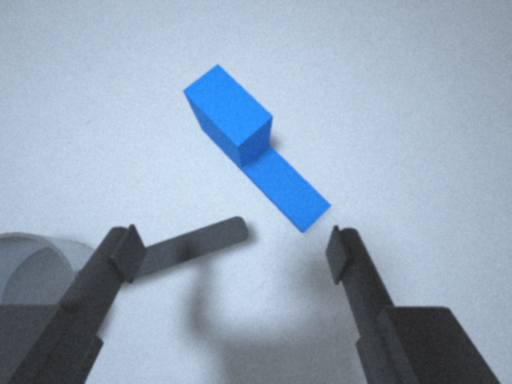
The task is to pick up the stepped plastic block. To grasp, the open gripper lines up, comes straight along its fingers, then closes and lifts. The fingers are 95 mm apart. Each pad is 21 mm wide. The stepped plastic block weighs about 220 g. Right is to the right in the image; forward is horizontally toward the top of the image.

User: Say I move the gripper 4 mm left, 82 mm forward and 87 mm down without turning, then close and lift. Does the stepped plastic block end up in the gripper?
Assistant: No.
